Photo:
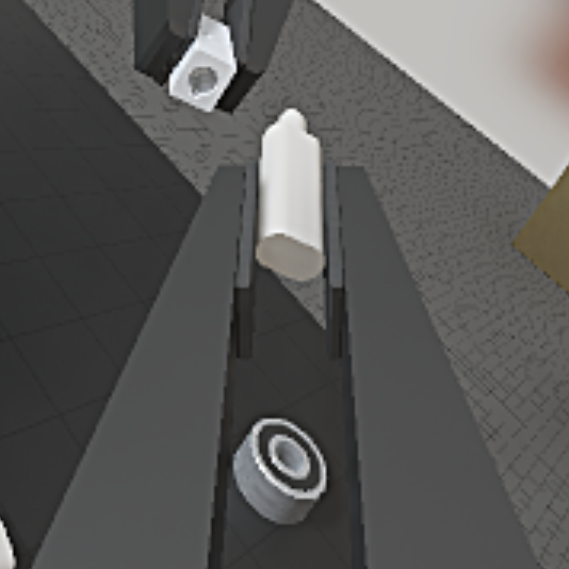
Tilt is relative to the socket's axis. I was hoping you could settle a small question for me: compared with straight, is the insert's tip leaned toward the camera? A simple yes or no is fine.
Yes

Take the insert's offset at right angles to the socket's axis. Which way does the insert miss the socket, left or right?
right

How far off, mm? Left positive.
-17.2 mm

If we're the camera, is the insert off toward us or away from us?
away from us

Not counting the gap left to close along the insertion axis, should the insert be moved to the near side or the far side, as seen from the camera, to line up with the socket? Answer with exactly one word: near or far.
near

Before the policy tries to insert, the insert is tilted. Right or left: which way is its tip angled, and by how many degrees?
Right, 10 degrees
